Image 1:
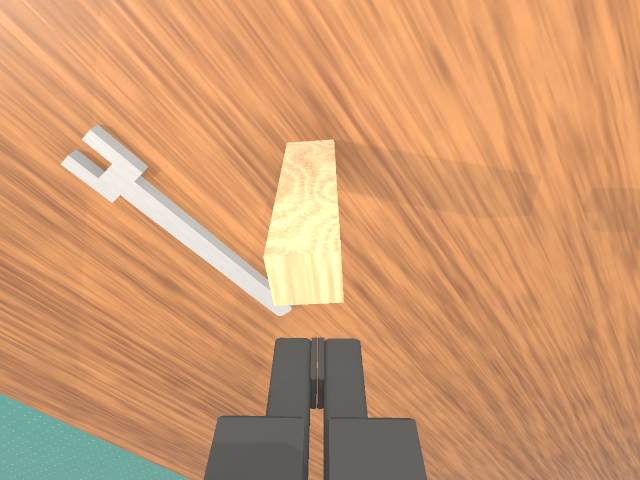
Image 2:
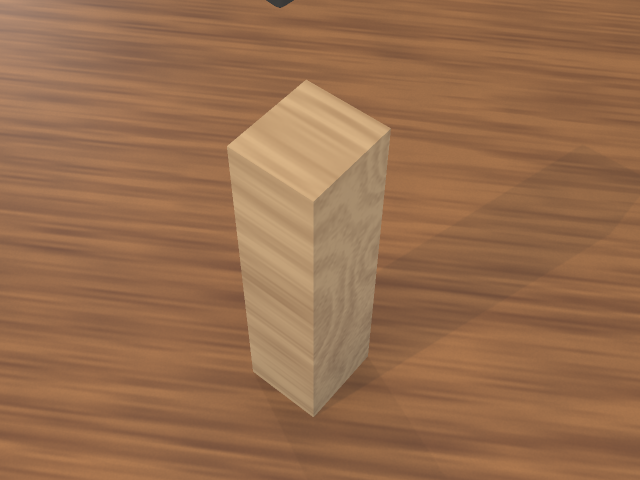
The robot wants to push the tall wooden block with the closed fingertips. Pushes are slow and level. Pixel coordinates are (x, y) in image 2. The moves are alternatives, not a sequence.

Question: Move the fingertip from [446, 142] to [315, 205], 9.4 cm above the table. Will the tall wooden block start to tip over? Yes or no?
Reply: Yes

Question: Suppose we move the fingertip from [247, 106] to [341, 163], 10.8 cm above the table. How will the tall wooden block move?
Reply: It starts to tip over.
